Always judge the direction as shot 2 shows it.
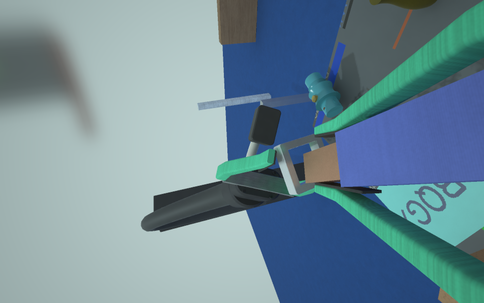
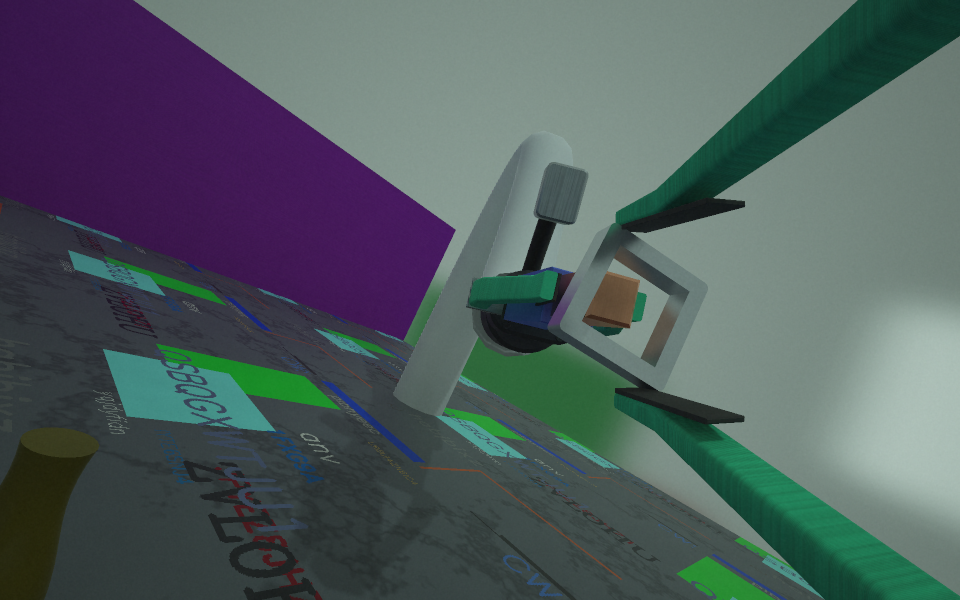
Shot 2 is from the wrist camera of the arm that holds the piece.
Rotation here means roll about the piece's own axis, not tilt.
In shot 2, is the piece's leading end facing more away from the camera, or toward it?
away
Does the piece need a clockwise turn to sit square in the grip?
no
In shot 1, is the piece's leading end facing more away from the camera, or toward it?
toward
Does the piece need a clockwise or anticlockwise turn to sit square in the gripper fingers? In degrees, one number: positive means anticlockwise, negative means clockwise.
30.7
